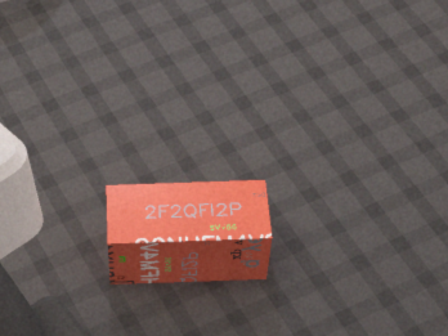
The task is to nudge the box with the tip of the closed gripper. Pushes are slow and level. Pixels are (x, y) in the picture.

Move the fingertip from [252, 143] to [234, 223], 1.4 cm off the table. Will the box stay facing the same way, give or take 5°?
No
